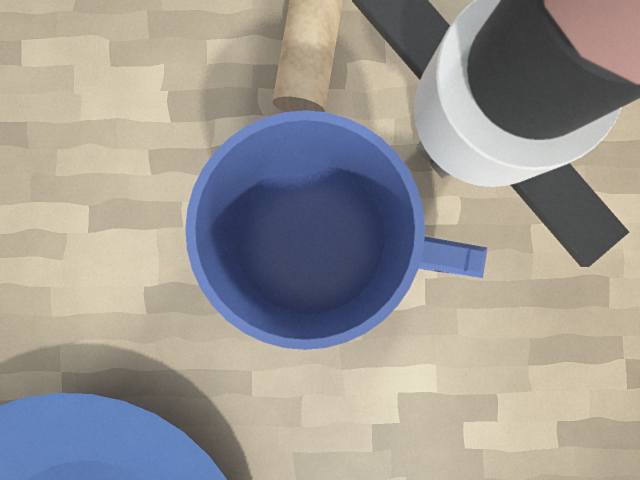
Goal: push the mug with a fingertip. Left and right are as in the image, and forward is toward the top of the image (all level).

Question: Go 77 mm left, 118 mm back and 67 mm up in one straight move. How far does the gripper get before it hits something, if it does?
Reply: About 33 mm
